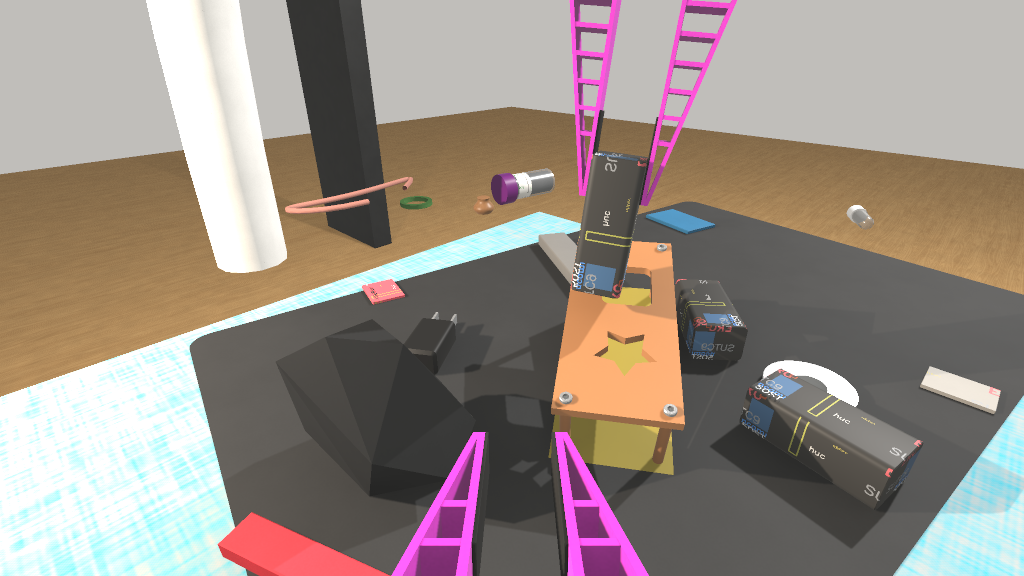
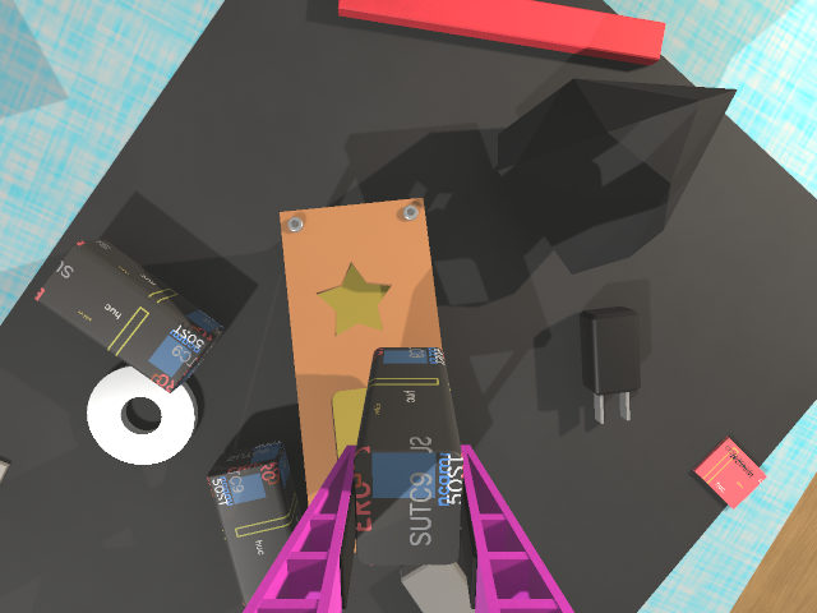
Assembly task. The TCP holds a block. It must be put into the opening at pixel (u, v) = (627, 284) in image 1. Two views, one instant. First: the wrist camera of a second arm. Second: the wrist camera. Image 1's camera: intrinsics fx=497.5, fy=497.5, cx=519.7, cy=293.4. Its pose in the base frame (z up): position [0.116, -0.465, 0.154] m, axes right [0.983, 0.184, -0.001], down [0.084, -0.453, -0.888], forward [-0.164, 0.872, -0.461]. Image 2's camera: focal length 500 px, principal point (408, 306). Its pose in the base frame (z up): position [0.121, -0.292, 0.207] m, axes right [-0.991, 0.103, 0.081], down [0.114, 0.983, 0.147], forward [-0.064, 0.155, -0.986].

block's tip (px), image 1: (598, 285)
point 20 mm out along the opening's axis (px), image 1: (631, 254)
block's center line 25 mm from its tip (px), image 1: (606, 236)
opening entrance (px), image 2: (370, 432)
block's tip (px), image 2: (408, 387)
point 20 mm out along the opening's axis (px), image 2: (368, 441)
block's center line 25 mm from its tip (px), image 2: (408, 424)
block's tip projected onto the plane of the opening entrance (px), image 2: (406, 385)
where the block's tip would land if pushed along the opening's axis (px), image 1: (596, 300)
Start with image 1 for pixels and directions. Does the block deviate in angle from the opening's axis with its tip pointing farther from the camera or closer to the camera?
closer
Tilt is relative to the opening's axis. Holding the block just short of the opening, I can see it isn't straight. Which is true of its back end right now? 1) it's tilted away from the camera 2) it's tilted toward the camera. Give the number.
1
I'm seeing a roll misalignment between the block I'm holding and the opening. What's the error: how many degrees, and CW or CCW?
6.3° CW
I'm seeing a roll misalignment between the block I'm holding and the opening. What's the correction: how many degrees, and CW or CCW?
6.3° CCW
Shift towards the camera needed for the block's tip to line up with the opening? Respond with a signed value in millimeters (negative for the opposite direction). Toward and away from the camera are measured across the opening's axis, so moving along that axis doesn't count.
-15.1
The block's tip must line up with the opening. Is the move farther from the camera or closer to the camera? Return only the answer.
farther
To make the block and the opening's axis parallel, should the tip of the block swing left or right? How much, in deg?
4.9 degrees right
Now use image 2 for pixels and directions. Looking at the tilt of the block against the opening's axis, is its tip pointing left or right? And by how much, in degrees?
2.8 degrees right
